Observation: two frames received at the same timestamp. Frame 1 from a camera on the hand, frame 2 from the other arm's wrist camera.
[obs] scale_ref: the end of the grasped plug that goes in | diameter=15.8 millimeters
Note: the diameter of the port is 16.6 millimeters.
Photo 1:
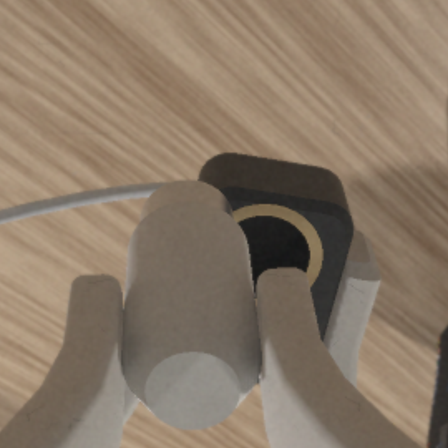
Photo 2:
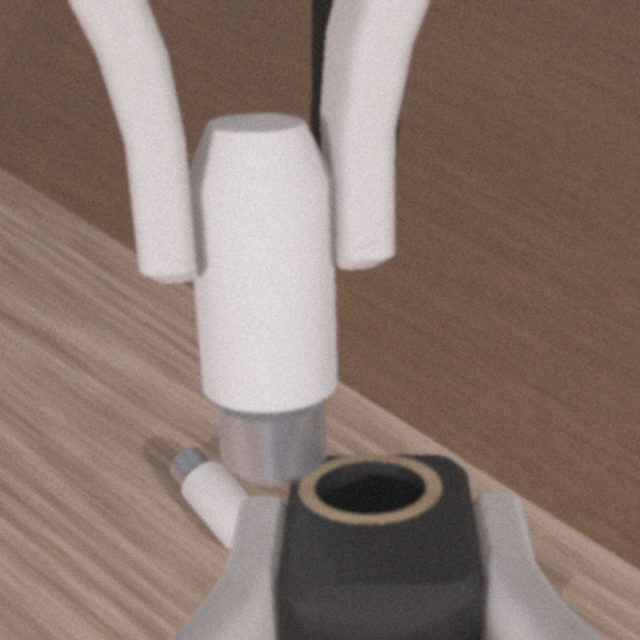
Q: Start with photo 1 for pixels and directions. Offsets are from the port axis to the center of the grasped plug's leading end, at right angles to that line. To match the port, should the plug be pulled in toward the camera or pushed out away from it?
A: Pushed out
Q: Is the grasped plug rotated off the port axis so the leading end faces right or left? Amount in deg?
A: 1 degree left
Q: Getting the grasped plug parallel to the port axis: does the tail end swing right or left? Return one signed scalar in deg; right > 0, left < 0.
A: -1
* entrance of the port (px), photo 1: (262, 257)
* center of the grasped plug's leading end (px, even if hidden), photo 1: (186, 215)
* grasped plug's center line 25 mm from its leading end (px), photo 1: (189, 291)
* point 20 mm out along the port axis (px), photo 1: (270, 319)
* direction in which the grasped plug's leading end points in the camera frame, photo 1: [0.00, -0.48, 0.88]
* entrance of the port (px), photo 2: (370, 486)
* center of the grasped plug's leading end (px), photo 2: (275, 468)
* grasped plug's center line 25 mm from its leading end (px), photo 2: (266, 311)
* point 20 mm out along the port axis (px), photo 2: (367, 360)
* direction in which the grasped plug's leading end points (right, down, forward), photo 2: [0.01, 0.88, 0.48]
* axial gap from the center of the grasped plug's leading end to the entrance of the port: 0.2 mm
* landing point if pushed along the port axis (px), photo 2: (275, 469)
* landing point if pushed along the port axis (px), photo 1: (186, 215)
